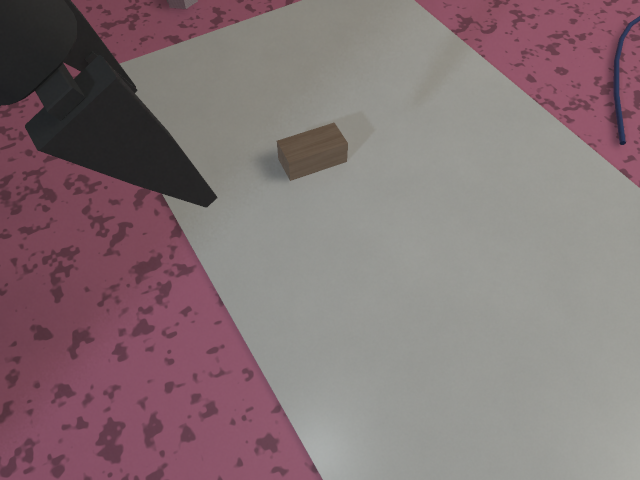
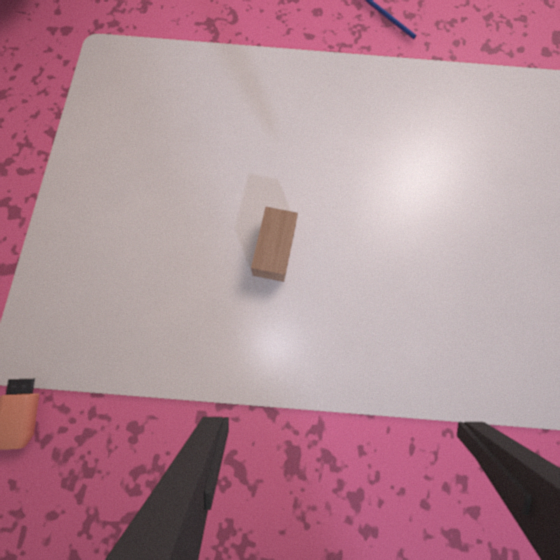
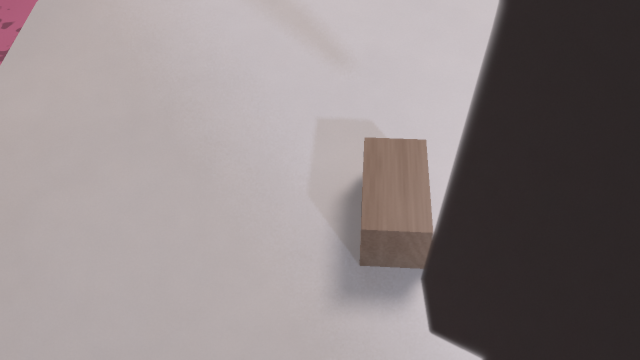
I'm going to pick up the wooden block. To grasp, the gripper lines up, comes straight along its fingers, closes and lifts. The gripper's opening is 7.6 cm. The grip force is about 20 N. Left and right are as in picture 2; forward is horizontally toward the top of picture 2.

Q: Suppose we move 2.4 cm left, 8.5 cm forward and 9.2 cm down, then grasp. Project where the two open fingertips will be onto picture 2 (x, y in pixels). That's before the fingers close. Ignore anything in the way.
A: (214, 265) and (330, 268)

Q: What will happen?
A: It's held firmly, and lifts cleanly.

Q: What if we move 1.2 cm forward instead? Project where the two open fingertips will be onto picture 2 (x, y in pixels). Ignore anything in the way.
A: (230, 386) and (451, 391)

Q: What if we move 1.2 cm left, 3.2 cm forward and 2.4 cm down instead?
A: (212, 334) and (389, 338)

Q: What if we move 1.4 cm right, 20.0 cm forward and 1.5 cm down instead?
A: (273, 14) and (415, 19)

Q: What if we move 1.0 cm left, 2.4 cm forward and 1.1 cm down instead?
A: (208, 353) and (407, 357)

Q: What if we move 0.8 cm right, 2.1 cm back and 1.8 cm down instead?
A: (255, 480) and (462, 483)

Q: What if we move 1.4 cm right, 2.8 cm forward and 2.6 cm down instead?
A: (272, 345) and (448, 349)

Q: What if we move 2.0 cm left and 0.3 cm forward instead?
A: (169, 413) and (396, 417)

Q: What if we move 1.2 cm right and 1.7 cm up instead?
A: (264, 432) and (529, 437)
